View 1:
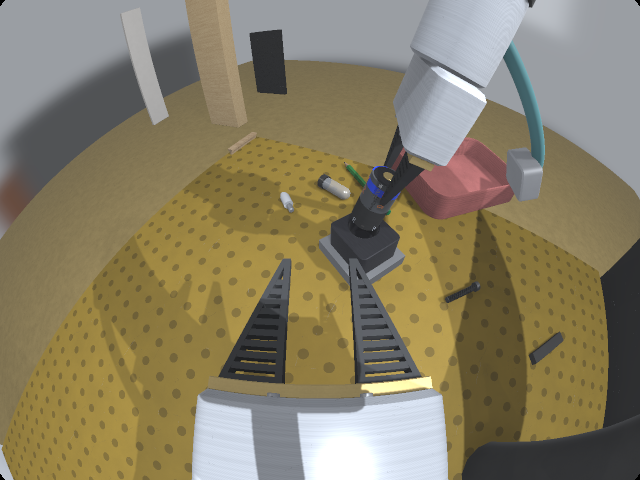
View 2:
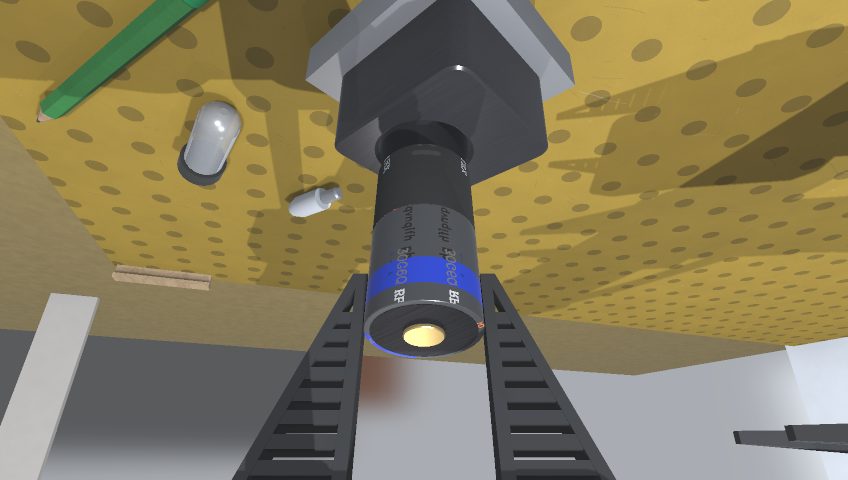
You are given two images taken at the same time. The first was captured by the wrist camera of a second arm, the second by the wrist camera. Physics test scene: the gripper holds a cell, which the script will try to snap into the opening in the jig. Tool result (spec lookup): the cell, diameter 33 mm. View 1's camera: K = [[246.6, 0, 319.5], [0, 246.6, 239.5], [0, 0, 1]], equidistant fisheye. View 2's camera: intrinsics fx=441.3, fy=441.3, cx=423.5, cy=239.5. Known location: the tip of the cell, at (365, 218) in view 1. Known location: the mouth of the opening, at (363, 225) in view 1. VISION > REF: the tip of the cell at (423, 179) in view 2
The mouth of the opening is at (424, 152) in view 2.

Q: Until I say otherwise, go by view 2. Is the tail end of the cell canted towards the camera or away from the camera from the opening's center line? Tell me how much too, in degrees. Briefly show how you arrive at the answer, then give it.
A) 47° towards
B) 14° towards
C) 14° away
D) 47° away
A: If it were straight, the cell would be seen about 57° from end-on
It's seen about 43° from end-on
Its tail end leans 57 - 43 = 14° towards the camera, so its tip points away from the camera
Answer: B
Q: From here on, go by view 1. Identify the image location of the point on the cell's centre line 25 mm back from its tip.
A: (374, 203)
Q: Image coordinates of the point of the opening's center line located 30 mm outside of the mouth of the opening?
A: (367, 206)
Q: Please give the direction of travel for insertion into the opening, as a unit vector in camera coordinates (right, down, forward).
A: [0.02, 0.62, 0.78]
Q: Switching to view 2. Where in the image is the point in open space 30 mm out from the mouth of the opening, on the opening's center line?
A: (423, 225)
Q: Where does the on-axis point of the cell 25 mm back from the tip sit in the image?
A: (423, 232)
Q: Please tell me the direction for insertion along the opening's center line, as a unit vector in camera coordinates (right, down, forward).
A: [0.01, -0.91, 0.42]
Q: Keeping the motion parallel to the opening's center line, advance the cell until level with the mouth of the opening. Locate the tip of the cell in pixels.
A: (424, 152)
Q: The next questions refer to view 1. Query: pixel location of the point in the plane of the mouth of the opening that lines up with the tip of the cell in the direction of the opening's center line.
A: (364, 225)
